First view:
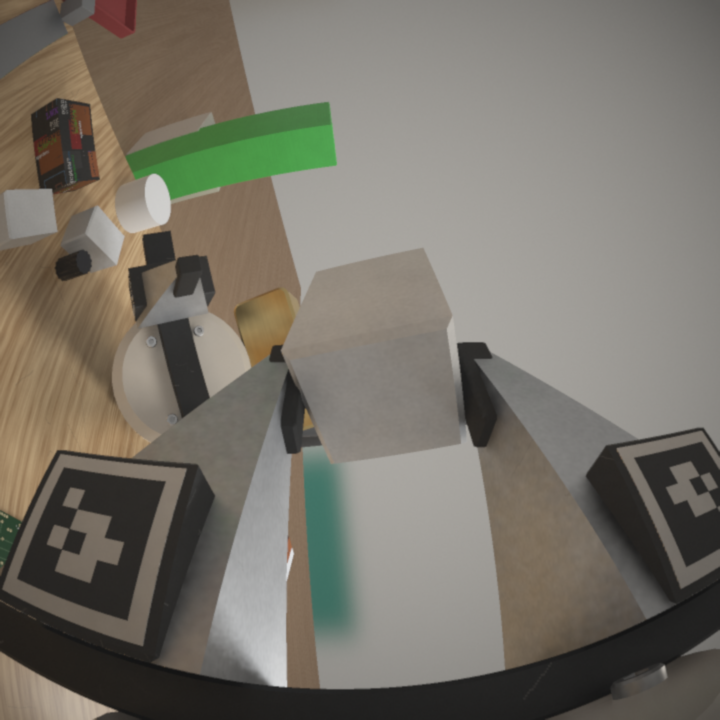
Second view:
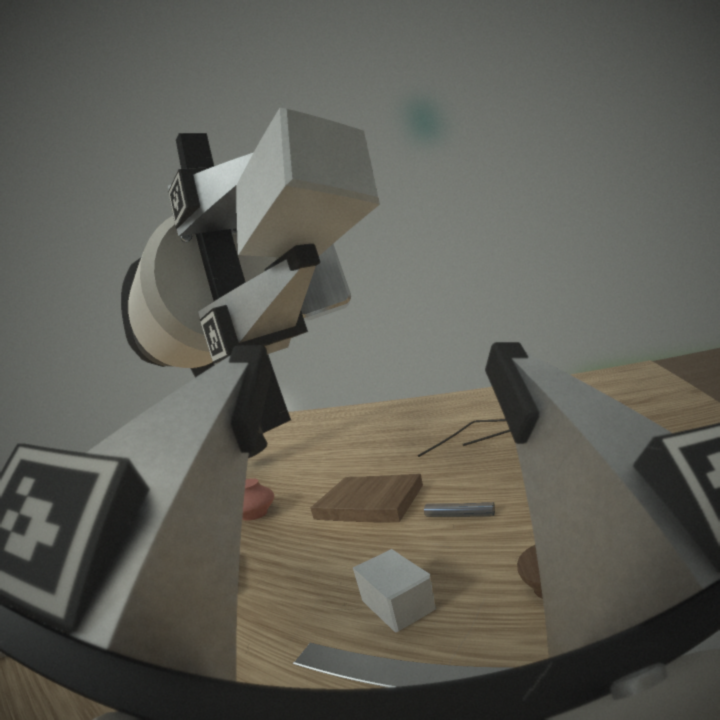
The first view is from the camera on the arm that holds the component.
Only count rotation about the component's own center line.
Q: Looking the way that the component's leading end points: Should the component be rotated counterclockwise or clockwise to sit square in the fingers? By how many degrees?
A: 14.4° clockwise
